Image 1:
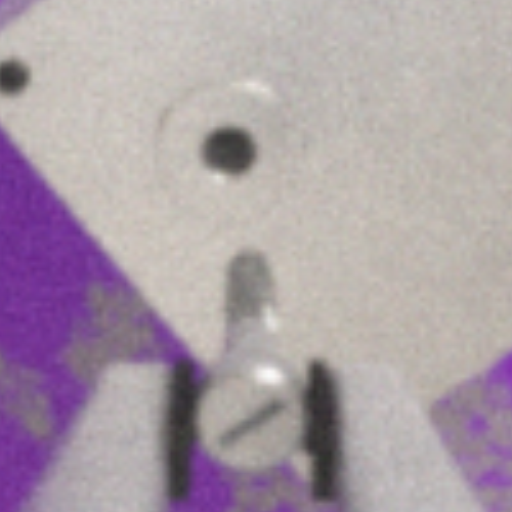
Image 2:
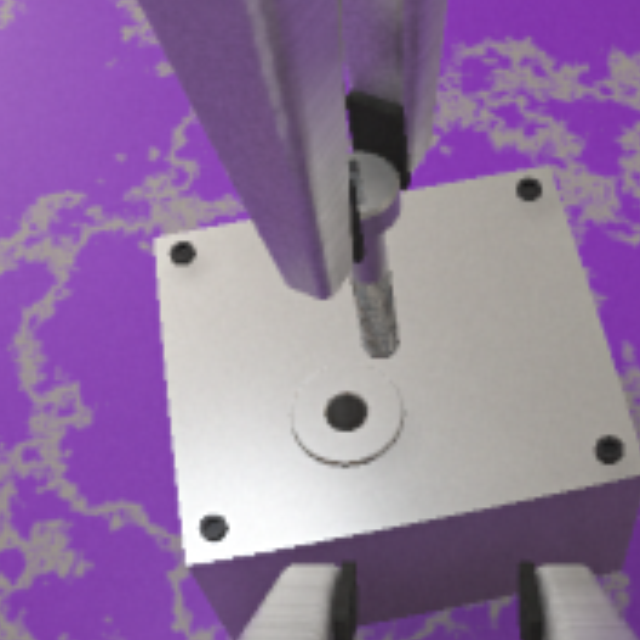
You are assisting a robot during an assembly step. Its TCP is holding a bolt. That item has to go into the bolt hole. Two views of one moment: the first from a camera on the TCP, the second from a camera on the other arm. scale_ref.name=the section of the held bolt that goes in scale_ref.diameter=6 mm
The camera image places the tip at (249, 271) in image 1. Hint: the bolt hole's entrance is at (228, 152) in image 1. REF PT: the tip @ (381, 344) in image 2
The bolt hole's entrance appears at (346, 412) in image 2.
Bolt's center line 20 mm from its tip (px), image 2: (369, 270)
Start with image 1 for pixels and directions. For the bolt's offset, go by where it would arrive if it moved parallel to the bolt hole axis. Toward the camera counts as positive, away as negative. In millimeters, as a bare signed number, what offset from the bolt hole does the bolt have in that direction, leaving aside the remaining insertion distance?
-7.2
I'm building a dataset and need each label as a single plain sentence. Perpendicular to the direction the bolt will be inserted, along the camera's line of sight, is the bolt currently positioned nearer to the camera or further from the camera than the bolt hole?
It is positioned further from the camera.
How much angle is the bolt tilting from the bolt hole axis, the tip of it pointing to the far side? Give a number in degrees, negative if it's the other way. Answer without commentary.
0.9
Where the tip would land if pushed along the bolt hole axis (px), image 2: (391, 414)
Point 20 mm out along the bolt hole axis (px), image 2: (334, 353)
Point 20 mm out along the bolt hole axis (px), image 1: (226, 204)
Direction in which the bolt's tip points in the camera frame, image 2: [0.03, 0.59, 0.80]
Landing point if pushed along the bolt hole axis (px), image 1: (249, 204)
